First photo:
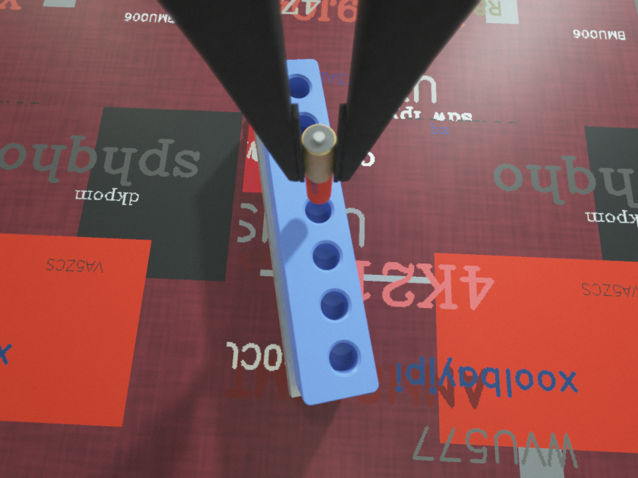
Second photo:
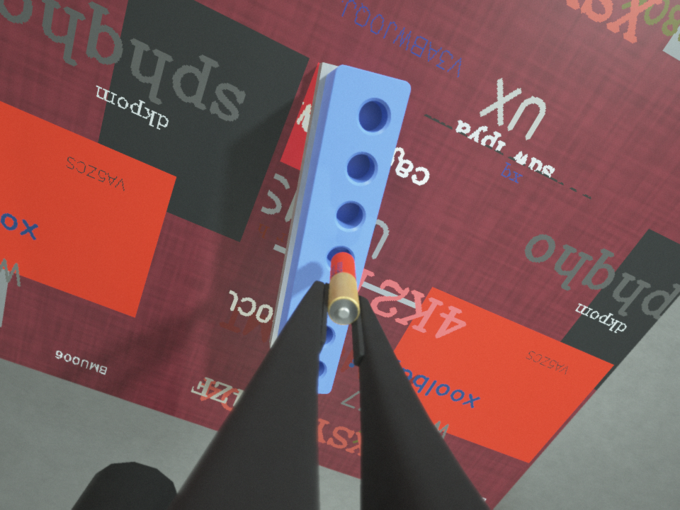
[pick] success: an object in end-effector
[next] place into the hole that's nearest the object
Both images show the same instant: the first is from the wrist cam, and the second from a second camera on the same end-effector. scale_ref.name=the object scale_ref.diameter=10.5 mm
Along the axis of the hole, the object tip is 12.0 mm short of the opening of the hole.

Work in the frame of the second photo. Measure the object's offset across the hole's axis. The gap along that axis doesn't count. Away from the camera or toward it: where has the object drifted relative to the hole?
Toward it

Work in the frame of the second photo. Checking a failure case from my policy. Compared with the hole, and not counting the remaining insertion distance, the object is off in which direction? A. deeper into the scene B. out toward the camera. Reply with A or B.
B

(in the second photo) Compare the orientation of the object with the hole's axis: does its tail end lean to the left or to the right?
Left

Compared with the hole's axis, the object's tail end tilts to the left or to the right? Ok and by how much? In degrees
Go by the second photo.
Left, 6°
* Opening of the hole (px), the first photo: (318, 209)
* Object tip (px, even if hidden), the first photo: (318, 192)
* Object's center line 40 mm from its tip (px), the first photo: (318, 145)
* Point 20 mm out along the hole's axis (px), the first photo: (325, 193)
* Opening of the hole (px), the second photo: (339, 260)
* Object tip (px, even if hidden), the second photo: (342, 263)
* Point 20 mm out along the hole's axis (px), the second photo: (345, 278)
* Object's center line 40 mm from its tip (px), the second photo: (343, 306)
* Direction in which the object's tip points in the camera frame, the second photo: [0.00, -0.34, 0.94]
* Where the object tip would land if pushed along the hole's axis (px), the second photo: (339, 253)
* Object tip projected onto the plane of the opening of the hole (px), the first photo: (315, 202)
